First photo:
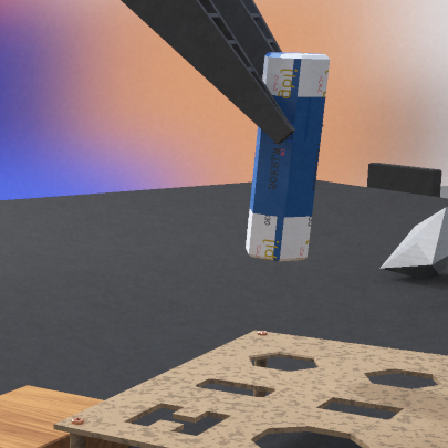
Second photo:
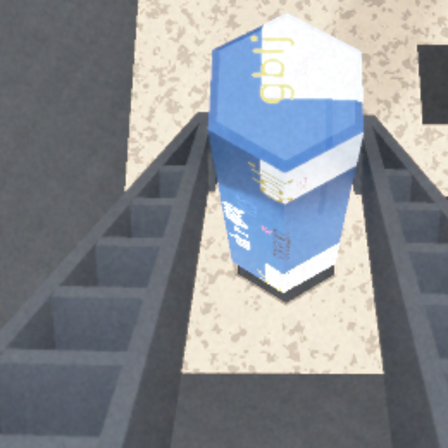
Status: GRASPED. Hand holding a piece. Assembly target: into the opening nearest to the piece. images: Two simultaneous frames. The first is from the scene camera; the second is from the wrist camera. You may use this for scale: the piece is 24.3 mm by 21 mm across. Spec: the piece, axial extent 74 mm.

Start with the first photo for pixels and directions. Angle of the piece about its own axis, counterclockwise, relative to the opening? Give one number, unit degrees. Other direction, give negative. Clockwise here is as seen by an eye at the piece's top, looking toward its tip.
-1

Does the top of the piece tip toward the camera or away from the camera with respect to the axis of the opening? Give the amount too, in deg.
toward, 1°

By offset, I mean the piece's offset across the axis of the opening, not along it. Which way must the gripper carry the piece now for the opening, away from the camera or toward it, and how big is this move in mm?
Toward the camera, 2.8 mm.

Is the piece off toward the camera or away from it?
away

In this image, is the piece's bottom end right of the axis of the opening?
no

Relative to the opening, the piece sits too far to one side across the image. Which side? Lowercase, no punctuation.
left

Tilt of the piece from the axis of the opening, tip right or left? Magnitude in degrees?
left, 3°

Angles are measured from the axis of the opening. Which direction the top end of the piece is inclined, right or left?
It is inclined to the right.
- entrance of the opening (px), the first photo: (284, 361)
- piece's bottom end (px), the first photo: (275, 255)
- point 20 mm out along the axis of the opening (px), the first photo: (287, 309)
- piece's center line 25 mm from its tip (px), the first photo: (282, 189)
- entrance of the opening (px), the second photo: (286, 245)
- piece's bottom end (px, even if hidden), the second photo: (283, 234)
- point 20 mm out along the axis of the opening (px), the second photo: (286, 228)
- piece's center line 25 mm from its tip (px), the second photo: (284, 196)
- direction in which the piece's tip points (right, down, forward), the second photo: [0.02, 0.47, 0.88]
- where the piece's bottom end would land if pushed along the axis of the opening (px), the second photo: (283, 269)
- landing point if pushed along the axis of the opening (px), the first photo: (270, 358)

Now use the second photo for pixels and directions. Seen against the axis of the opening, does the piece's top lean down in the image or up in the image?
up

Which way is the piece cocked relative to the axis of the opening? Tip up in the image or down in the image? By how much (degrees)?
down, 4°
